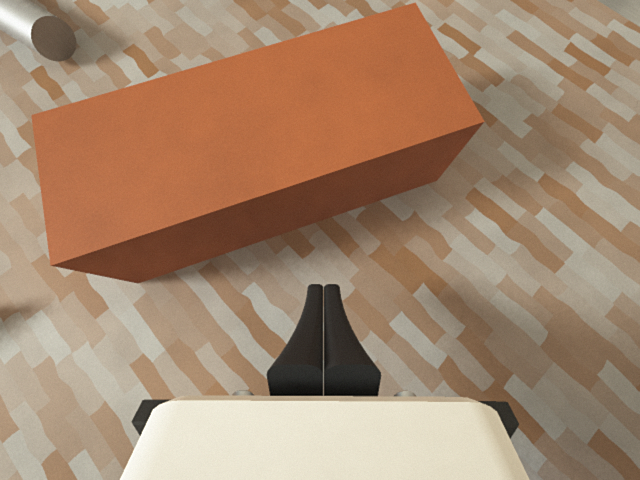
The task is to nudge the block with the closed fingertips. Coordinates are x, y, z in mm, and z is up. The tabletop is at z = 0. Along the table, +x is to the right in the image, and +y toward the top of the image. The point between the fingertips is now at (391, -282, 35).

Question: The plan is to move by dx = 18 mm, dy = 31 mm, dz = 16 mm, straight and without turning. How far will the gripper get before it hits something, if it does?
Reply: All the way

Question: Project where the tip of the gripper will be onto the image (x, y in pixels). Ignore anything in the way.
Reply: (373, 198)

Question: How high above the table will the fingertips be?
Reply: 50 mm

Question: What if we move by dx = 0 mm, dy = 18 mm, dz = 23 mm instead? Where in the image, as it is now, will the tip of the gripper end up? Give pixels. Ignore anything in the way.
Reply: (323, 228)

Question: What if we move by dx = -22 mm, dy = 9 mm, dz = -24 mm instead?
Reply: (275, 276)

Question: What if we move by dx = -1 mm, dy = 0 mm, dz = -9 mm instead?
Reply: (320, 293)

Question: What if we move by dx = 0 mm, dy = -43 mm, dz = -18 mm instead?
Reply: (324, 405)

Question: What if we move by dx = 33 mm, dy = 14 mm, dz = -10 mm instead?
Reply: (402, 260)

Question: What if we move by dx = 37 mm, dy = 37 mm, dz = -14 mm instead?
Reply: (405, 212)

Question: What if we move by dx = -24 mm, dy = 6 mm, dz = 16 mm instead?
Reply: (250, 269)
